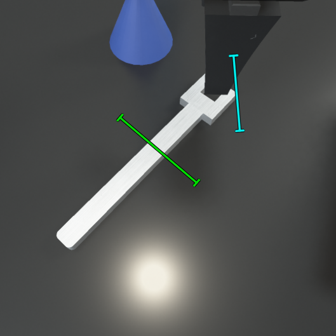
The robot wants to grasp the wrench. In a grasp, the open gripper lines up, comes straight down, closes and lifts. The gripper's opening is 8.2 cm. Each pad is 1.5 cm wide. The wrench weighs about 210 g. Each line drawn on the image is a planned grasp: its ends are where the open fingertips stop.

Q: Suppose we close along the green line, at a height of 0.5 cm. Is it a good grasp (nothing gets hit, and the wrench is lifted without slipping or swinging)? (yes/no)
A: yes
